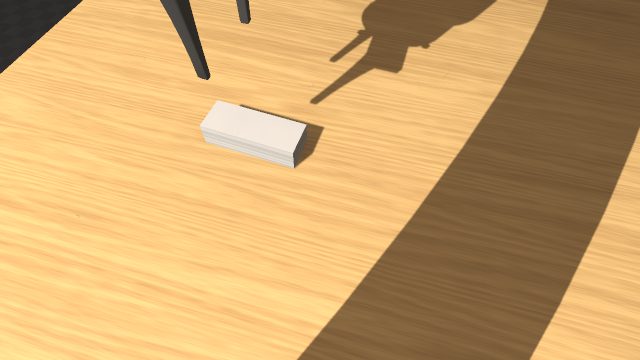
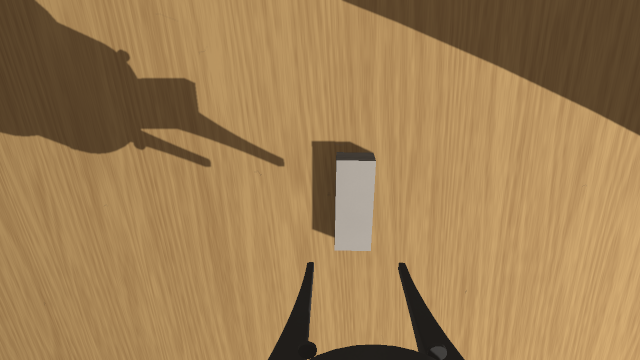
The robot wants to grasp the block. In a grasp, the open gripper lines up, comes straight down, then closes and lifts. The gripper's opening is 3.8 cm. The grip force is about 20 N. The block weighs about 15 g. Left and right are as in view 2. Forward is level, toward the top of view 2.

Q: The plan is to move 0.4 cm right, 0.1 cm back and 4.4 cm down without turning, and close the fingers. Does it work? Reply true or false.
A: false

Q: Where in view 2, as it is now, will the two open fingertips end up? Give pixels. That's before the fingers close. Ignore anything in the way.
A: [325, 222] and [394, 222]

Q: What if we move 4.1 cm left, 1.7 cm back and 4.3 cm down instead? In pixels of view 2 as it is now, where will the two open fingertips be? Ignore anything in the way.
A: [245, 246] and [311, 246]

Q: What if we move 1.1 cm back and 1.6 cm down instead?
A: [315, 265] and [391, 265]

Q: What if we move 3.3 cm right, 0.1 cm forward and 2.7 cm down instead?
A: [380, 235] and [455, 235]

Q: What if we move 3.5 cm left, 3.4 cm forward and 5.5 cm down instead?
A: [254, 155] and [323, 154]
